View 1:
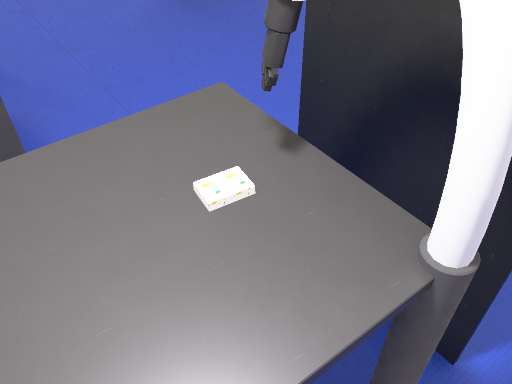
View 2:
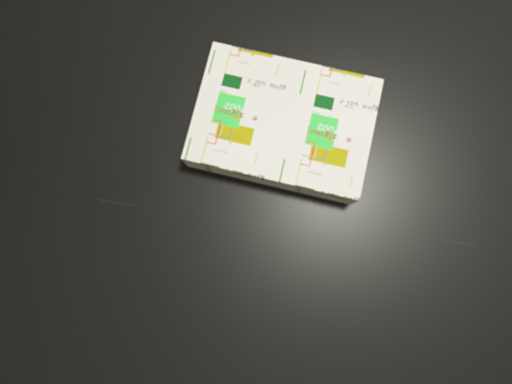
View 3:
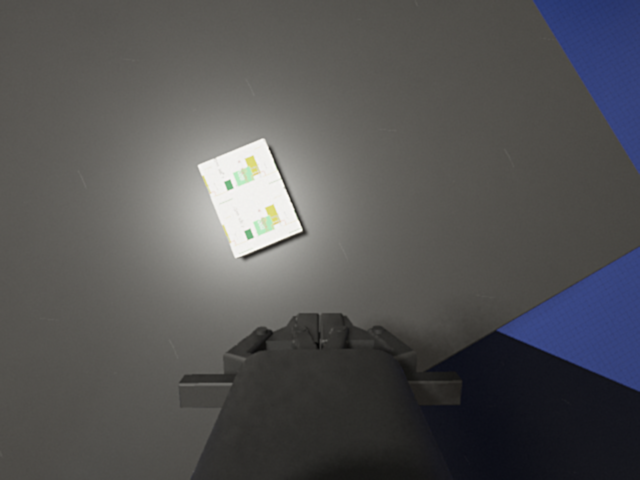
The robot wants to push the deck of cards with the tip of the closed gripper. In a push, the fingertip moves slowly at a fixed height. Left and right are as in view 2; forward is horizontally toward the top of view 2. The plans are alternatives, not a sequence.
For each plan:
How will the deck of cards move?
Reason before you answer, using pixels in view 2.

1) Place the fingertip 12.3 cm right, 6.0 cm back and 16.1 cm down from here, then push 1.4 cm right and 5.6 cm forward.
Center of mass: (282, 124)
Path: (311, 237) to (335, 133)
Looking along the push, its line passes 2.9 cm right of the center of mass.
Pushing on the right turns it counterclockwise.
Answer: It slides, and turns counterclockwise by about 45° (seen from above).

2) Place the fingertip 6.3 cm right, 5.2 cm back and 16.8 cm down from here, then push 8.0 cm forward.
Center of mass: (282, 124)
Path: (199, 221) to (202, 82)
Looking along the push, its line passes 4.5 cm left of the center of mass.
Pushing on the left turns it clockwise.
Answer: It slides, and turns clockwise by about 55° (seen from above).

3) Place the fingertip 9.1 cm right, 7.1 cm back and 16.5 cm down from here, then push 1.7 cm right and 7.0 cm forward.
Center of mass: (282, 124)
Path: (250, 258) to (281, 129)
The line of the push goes through the center of mass.
That leaves almost no lever to turn it.
Answer: It slides along with almost no turn.
